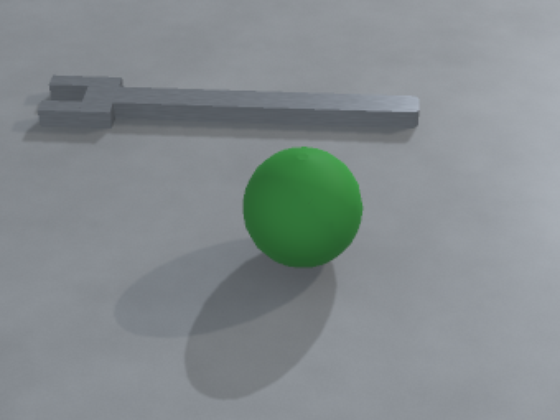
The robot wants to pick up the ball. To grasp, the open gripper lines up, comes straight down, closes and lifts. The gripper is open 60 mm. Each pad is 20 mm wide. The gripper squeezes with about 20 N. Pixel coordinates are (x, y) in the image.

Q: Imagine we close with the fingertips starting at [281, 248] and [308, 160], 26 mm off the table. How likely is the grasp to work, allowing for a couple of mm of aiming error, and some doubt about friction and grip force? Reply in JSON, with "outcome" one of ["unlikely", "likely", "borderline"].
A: {"outcome": "likely"}
